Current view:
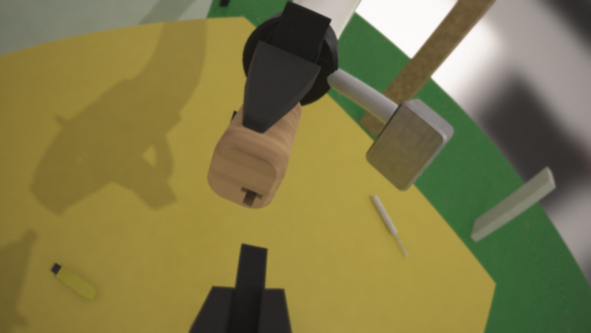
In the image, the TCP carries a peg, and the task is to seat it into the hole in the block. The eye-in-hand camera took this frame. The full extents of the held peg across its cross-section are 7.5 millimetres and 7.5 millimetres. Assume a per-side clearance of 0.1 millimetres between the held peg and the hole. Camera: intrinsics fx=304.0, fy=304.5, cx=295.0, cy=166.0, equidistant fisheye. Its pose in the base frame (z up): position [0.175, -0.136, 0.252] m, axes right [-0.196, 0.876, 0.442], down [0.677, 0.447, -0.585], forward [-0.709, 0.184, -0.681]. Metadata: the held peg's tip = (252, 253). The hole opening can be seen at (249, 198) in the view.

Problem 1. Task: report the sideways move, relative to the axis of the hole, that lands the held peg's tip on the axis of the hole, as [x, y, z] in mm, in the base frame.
[0.5, -5.6, -4.0]

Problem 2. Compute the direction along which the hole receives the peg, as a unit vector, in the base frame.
[-0.99, 0.00, -0.13]

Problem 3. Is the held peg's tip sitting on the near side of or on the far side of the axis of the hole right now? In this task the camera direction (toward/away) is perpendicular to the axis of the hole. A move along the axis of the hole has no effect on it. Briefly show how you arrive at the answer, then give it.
Tip at (252, 253), hole at (249, 198)
Gap along the axis ≈ 23.7 mm
Pushed straight in, it lands at (268, 198)
Its miss has a component of 6.1 px to the near side
Scale that way ≈ 2.03 px/mm
Offset = 6.1 / 2.03 = 3.0 mm
Answer: near side

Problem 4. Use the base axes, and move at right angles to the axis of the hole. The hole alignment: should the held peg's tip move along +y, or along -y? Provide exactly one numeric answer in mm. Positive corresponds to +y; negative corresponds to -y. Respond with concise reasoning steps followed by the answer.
Move right ≈ -6.2 mm, along [-0.02, 0.98, 0.17]
Move to the far side ≈ 3.0 mm, along [0.13, 0.17, -0.98]
y: -6.2 × 0.98 + 3.0 × 0.17 = -5.6 mm
Answer: -5.6

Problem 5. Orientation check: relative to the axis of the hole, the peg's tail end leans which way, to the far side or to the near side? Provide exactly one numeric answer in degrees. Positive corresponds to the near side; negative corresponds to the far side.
5

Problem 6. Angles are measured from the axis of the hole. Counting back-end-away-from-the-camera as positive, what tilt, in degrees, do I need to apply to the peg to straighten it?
5 degrees

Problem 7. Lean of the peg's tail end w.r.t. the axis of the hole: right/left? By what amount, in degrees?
right, 7°

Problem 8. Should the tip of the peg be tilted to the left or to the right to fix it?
The tip should be tilted to the right.

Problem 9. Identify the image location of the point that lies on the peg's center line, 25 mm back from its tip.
(244, 331)

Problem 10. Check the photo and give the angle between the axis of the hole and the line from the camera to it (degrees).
46°

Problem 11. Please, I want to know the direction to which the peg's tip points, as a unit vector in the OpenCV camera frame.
[-0.01, -0.57, 0.82]
